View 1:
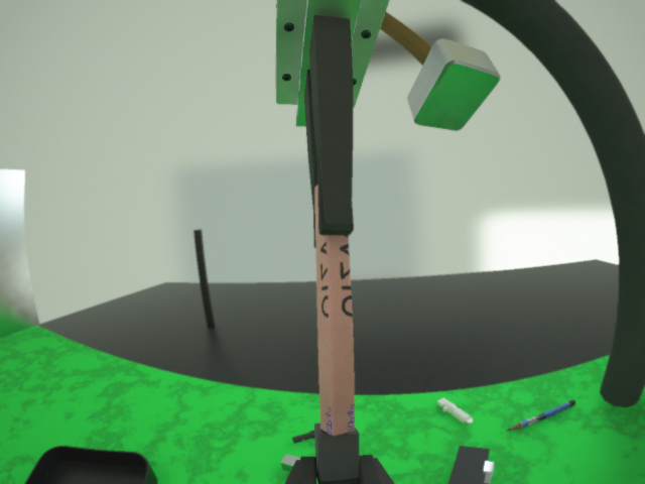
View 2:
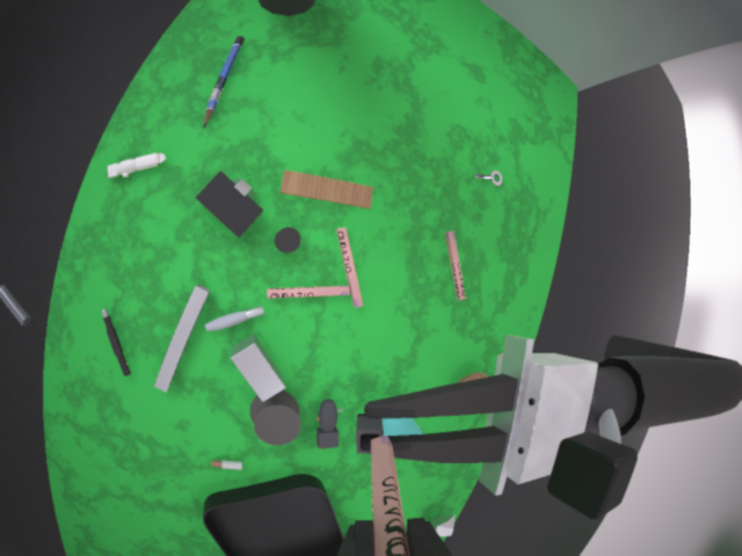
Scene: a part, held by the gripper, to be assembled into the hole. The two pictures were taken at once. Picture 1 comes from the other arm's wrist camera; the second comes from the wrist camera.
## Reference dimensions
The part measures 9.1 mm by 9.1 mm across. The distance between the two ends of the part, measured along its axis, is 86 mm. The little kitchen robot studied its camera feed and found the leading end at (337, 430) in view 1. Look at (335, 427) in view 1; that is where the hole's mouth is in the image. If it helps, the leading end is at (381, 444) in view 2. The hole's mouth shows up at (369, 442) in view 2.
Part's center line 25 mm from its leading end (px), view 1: (335, 358)
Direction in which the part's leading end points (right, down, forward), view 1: [0.03, 0.96, -0.28]
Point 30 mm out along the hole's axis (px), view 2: (370, 473)
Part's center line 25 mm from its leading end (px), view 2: (384, 470)
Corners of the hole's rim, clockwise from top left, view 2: (359, 433), (380, 433), (380, 450), (360, 451)
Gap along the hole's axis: 1.4 mm
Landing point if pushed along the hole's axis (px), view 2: (381, 442)
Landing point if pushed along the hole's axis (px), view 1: (337, 433)
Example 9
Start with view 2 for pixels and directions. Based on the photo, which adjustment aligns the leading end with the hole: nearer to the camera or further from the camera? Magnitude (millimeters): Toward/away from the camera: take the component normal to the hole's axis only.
0.6 mm nearer
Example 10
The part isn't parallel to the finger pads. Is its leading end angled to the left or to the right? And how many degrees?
0.0 degrees
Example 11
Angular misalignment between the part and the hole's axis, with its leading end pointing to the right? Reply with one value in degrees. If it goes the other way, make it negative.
0.0
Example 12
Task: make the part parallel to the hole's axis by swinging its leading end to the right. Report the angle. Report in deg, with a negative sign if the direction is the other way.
0.0
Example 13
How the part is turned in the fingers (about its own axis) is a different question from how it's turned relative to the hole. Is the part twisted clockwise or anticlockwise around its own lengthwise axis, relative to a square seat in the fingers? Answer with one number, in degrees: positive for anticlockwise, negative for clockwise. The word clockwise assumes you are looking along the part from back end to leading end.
20.1
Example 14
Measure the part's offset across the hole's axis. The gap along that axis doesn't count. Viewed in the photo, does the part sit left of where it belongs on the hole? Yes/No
No
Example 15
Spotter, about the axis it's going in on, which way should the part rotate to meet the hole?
Clockwise
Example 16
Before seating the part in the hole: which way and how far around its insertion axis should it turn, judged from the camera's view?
clockwise 20.1°
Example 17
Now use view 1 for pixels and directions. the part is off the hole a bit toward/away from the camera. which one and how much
toward, 5.8 mm
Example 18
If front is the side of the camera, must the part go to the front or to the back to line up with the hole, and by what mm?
To the back, 5.8 mm.
